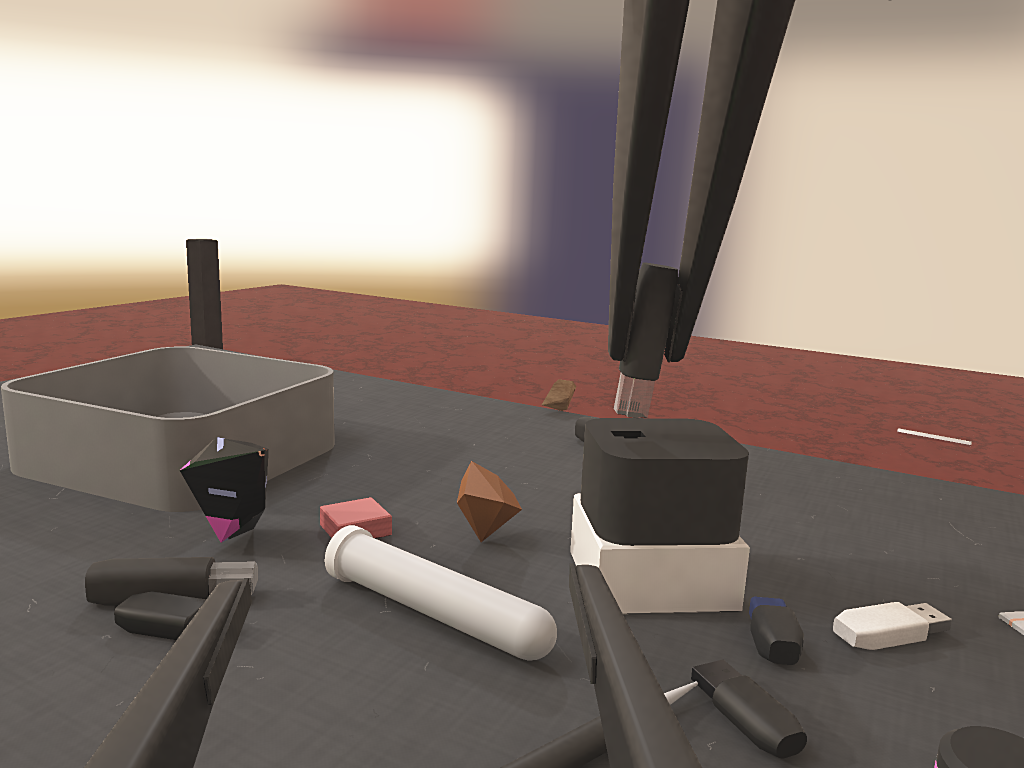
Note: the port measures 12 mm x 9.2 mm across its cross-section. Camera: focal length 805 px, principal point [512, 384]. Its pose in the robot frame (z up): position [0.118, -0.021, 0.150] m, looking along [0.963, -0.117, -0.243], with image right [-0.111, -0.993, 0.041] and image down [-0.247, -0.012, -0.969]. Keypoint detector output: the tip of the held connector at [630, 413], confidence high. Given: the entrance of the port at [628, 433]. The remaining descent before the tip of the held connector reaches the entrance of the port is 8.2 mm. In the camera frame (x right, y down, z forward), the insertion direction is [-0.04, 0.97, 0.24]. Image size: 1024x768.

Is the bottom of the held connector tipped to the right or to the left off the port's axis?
left
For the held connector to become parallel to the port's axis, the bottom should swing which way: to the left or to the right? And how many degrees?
7 deg right
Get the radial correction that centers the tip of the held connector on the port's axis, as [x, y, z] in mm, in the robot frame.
[1.2, 0.0, 0.0]
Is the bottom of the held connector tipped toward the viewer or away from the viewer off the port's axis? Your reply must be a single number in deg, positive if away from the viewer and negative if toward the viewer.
-1
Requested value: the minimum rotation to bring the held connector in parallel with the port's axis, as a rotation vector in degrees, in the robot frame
[-7, 0, 0]
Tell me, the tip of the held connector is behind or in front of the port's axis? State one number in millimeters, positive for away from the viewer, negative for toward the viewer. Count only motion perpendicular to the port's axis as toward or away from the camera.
-1.1
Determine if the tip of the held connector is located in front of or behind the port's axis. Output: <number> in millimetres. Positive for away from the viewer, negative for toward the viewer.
-1.1
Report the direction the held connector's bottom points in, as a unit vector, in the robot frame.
[0.01, 0.12, -0.99]
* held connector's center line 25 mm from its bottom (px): [643, 348]
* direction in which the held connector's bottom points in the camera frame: [-0.16, 0.96, 0.23]
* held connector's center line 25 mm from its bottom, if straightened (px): [635, 348]
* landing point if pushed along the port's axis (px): [628, 434]
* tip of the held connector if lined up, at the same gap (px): [629, 412]
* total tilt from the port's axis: 7 deg
